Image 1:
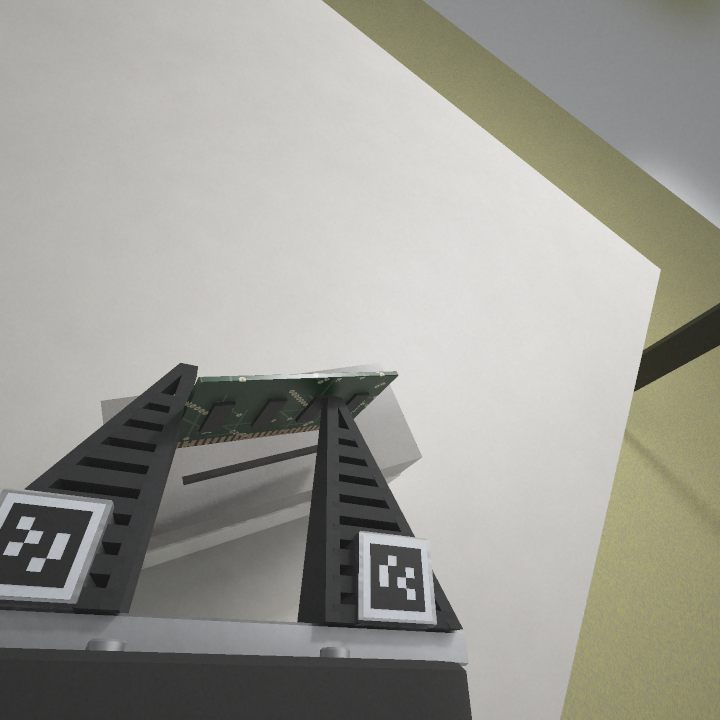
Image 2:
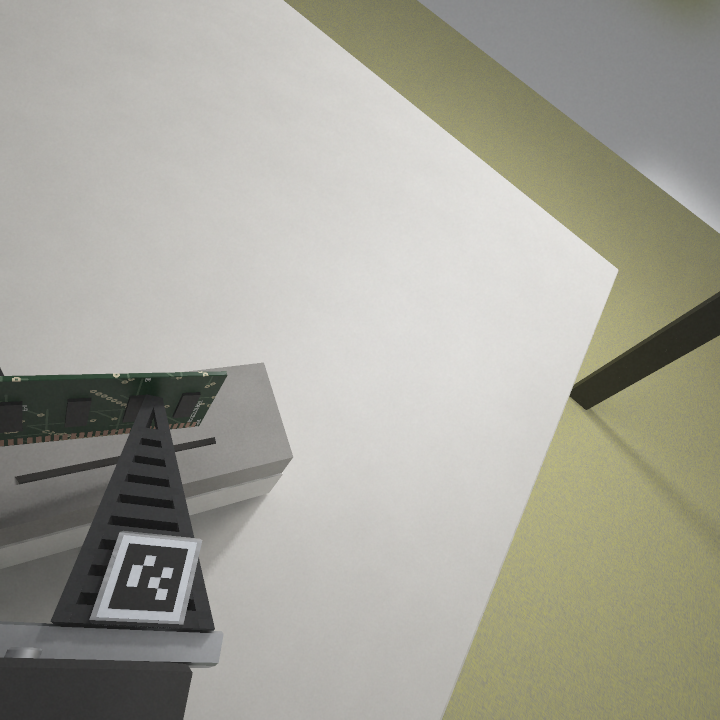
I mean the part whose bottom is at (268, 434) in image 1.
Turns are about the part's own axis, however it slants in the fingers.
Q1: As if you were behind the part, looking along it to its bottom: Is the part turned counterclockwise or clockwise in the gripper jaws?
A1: Counterclockwise

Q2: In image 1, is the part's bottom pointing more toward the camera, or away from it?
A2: Away
